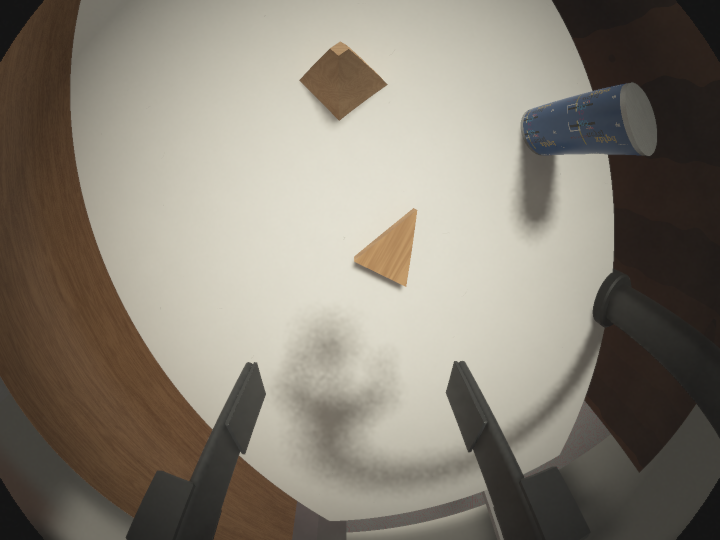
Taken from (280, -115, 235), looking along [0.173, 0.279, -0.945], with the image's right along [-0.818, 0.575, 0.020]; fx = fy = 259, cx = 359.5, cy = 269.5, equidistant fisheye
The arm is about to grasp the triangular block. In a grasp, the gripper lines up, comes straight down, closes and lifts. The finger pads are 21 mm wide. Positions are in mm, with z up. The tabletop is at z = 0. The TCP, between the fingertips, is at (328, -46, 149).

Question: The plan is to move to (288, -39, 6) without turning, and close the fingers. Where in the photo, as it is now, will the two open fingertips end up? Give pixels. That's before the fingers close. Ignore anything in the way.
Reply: (346, 256) and (439, 256)

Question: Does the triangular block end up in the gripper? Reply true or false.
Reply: true

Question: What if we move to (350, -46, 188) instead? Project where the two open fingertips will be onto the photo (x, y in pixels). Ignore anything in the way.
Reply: (207, 452) and (424, 466)

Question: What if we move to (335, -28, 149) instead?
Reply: (278, 406) and (450, 403)
